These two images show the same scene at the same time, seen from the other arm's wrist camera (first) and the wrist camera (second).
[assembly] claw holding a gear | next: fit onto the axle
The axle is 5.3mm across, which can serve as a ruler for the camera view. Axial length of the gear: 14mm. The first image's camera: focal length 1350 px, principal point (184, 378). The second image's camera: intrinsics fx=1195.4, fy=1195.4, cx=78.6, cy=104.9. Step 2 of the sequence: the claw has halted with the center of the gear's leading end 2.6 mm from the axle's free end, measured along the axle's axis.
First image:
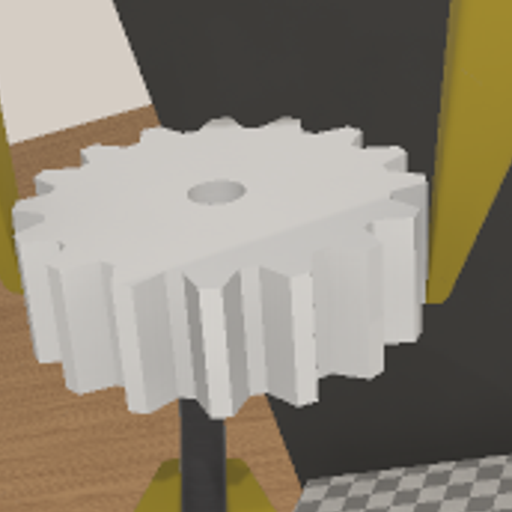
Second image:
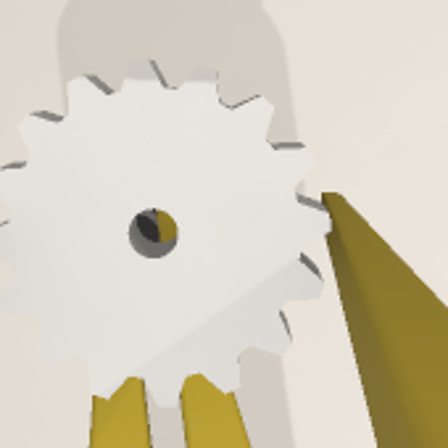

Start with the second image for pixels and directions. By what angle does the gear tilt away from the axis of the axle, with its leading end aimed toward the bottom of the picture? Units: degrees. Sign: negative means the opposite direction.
-5
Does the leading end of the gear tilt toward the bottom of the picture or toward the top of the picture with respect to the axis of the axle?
Up
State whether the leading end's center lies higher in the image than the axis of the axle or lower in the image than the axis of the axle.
Higher
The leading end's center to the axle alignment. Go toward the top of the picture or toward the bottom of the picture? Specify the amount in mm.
2.0 mm down
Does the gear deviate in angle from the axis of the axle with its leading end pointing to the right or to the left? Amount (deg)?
3° right
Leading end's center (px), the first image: (226, 310)
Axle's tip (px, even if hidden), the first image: (200, 337)
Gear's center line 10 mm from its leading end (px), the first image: (219, 229)
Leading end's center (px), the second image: (159, 220)
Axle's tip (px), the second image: (140, 233)
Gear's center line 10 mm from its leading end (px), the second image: (155, 229)
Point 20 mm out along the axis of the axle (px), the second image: (138, 239)
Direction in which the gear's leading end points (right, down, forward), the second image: [0.12, -0.02, 0.99]
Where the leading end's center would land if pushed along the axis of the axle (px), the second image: (159, 219)
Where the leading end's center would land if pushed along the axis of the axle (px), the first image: (226, 331)
